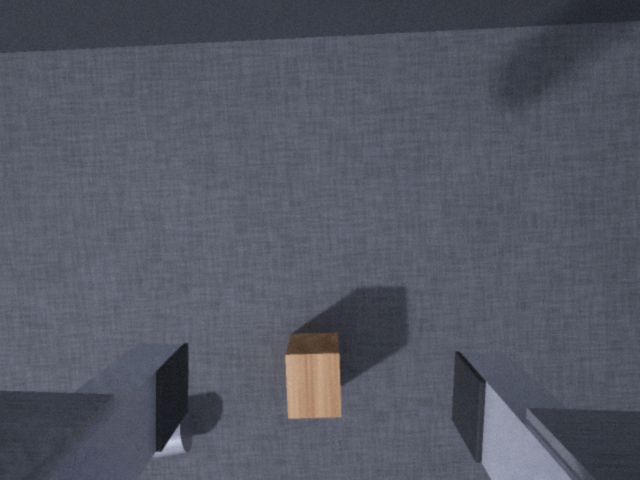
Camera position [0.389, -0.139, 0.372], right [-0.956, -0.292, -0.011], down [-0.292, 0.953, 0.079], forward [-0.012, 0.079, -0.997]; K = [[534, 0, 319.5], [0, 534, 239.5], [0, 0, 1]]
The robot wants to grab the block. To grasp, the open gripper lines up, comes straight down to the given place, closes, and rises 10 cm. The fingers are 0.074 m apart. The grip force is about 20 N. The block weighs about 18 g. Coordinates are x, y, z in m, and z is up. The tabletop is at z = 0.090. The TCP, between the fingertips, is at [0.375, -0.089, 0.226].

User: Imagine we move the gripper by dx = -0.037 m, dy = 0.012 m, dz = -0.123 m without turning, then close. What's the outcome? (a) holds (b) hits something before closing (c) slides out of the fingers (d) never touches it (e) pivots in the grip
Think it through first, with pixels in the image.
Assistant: Open fingertips: [313, 339] and [458, 344]
Their height above the table: 0.013 m
Way in: a finger hits the block at [309, 353].
Answer: b
